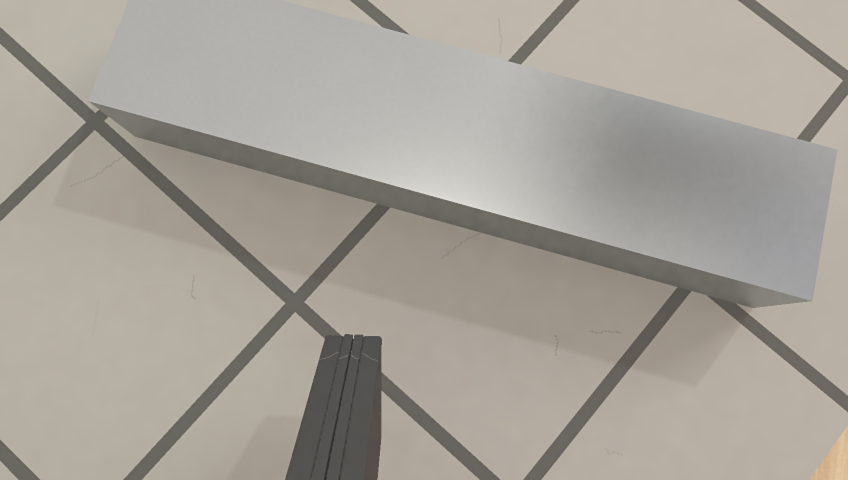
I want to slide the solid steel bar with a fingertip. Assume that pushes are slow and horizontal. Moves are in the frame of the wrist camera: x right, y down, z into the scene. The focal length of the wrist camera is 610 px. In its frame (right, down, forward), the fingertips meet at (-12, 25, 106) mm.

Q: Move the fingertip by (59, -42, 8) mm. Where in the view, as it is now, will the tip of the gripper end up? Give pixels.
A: (673, 152)

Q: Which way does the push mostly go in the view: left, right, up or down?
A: right

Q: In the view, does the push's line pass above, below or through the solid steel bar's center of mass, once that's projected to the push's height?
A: Below it

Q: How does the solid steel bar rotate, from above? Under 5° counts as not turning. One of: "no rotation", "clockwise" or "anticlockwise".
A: anticlockwise
